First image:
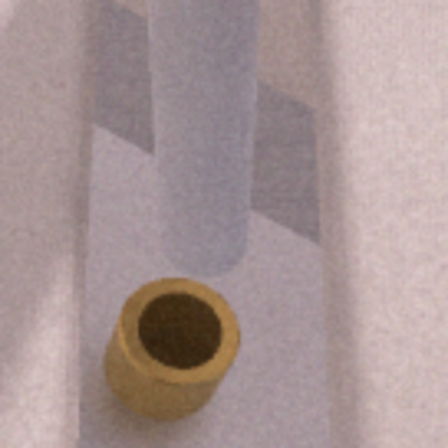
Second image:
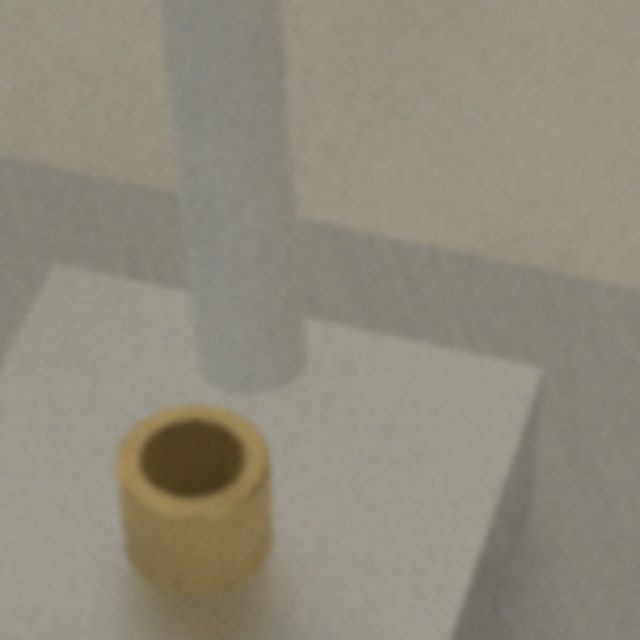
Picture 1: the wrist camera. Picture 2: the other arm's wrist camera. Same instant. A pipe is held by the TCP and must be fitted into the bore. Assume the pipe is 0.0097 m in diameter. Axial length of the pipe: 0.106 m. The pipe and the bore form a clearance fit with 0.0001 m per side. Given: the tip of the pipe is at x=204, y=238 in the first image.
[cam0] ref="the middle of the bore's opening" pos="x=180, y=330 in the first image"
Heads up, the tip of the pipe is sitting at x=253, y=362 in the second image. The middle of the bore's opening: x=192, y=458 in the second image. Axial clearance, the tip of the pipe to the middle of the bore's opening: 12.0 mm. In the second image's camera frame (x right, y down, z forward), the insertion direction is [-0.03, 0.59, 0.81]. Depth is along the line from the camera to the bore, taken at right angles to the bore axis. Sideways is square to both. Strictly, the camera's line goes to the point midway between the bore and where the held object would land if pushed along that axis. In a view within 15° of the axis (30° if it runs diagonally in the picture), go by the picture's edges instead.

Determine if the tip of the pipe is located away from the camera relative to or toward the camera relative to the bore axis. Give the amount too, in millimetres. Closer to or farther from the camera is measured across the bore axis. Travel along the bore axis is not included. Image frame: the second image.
Away, 0.3 mm
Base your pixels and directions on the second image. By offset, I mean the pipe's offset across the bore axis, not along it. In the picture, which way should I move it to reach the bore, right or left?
left
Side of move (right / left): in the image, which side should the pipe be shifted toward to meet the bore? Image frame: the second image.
Left
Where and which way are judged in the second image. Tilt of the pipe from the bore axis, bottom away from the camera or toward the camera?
Toward
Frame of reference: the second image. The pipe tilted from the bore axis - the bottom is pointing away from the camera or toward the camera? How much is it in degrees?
Toward, 12 degrees
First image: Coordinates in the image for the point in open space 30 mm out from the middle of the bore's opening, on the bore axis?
x=238, y=209
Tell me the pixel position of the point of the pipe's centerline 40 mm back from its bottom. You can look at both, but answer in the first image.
x=204, y=29
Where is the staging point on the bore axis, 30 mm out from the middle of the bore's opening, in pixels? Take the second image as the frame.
x=171, y=218
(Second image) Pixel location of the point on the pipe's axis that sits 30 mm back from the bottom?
x=225, y=57
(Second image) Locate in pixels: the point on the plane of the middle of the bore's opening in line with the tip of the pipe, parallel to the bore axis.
x=257, y=451
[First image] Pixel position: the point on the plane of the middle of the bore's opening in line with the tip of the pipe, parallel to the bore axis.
x=183, y=284
